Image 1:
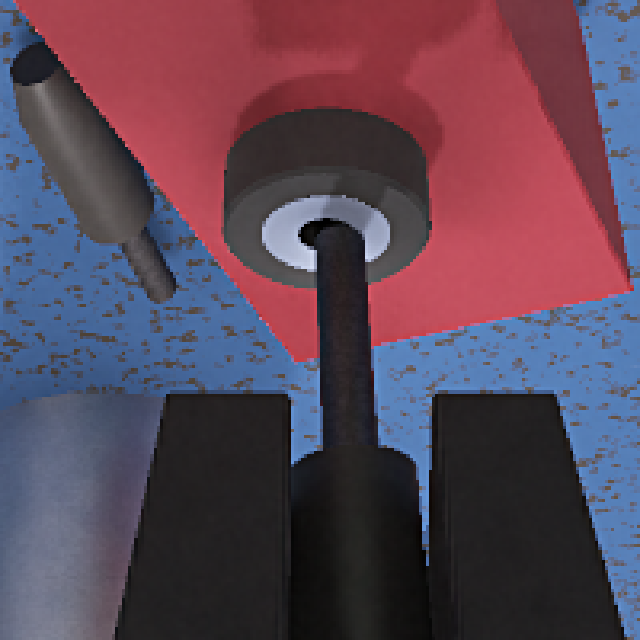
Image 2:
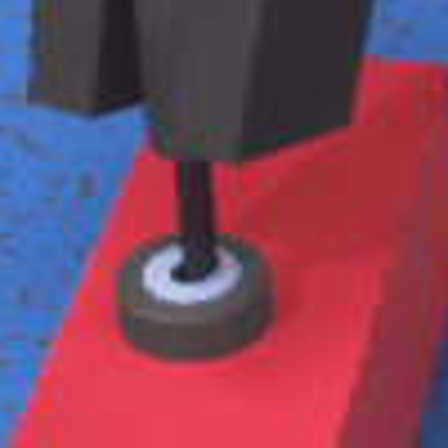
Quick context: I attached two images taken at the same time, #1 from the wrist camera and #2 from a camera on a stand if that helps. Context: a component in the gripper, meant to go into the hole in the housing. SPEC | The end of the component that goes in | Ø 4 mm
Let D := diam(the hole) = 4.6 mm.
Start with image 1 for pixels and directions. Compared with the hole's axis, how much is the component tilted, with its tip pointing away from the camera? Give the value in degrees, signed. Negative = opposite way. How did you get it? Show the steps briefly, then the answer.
Tip at [338, 233]
20 mm back along its center line: [354, 505]
If it were straight, that would be at [342, 500]
The difference has a component of 5.0 px away from the camera
At about 6.82 px/mm, that's 5.0 / 6.82 = 0.7 mm
Its back end leans asin(0.7 / 20) = 2° that way, so its tip points towards the camera
Answer: -2
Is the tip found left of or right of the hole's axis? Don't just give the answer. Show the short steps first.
Tip at [338, 233], hole at [326, 234]
Gap along the axis ≈ 0.2 mm
Pushed straight in, it lands at [338, 230]
Its miss has a component of 12.2 px right
Scale that way ≈ 12.45 px/mm
Offset = 12.2 / 12.45 = 1.0 mm
Answer: Right
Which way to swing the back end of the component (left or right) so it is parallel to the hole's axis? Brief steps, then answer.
Tip at [338, 233]
20 mm back along its center line: [354, 505]
If it were straight, that would be at [342, 500]
The difference has a component of 12.0 px right
At about 14.65 px/mm, that's 12.0 / 14.65 = 0.8 mm
Its back end leans asin(0.8 / 20) = 2° that way, so its tip points left
Answer: Left
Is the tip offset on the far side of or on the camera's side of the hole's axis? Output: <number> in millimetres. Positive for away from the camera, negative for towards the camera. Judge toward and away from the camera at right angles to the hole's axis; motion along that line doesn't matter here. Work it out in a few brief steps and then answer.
Image 1: tip at [338, 233], hole at [326, 234]
Image 2: tip at [200, 271], hole at [191, 273]
Let g be the gap along the axis, d the offset away from image 1's camera, and s the offset to the right in image 1
s ≈ 1.0 mm
In image 1 it looks -0.1 mm out along the axis: 0.84 g + 0.54 d = -0.1
In image 2 it looks 0.1 mm out along the axis: 0.81 g - 0.46 d - 0.35 s = 0.1
Solving: g = 0.2 mm, d = -0.6 mm
Answer: -0.6
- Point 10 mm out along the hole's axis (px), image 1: [327, 356]
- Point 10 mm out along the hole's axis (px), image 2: [183, 196]
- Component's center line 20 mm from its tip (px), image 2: [189, 121]
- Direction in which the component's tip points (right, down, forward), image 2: [-0.02, 0.78, 0.63]
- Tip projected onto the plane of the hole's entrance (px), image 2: [201, 273]
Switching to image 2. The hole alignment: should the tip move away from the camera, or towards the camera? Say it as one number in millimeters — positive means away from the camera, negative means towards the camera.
0.2
